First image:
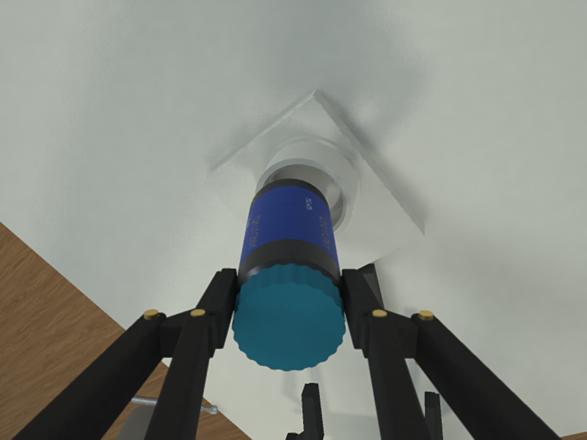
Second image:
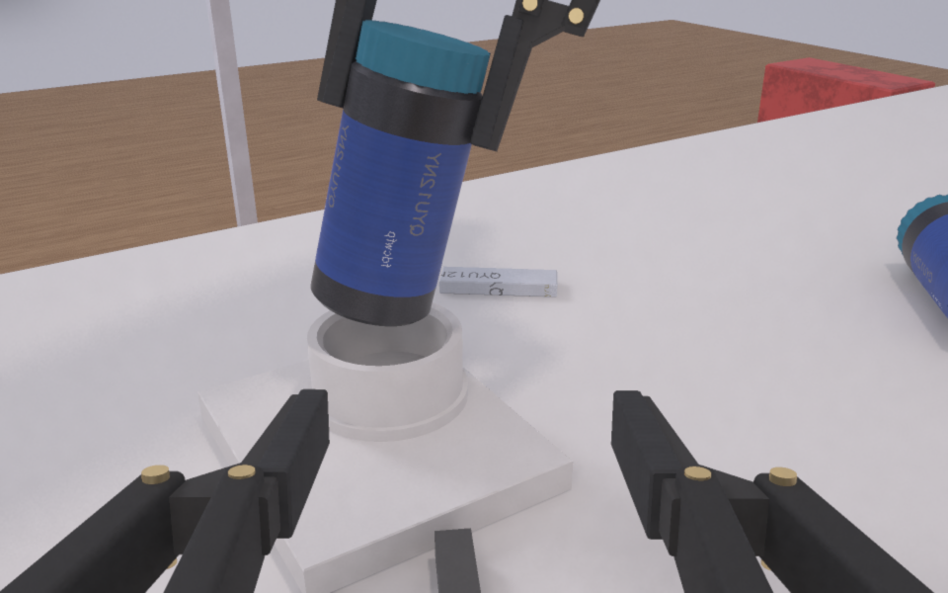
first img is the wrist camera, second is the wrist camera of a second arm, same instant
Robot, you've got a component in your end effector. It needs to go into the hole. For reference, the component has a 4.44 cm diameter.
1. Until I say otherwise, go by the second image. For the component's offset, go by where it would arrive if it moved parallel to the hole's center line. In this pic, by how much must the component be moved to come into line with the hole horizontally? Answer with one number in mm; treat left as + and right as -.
-4.7 mm
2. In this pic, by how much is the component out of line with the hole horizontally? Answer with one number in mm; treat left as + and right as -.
+4.7 mm
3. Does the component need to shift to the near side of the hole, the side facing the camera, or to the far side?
near
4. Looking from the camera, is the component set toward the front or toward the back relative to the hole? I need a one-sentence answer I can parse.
It is set toward the back.
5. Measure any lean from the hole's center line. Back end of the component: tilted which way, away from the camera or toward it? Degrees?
Away from the camera, 2°
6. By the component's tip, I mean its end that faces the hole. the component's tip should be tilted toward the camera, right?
no
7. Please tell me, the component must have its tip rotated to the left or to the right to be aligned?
To the right.
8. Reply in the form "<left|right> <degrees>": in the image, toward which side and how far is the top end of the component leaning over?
right 15
